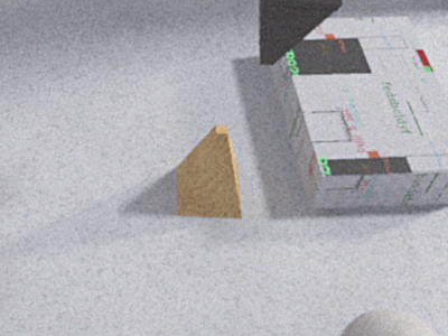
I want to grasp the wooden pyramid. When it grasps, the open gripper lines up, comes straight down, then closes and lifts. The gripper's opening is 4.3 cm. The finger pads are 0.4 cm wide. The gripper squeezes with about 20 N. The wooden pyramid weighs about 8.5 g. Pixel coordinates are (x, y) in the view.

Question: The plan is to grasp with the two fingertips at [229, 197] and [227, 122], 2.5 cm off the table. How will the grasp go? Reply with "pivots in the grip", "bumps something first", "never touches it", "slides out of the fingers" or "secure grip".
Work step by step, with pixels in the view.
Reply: Way in: clear.
The fingers overlap it by 1.5 cm from their tips.
Width at the pads: 1.3 cm
Once gripped, the pads press on it about 15° from head-on.
Weight: about 8.5 g
Center of mass: [212, 174], 0.5 cm horizontally from the middle of where it's gripped
The pads can hold that.
Answer: secure grip
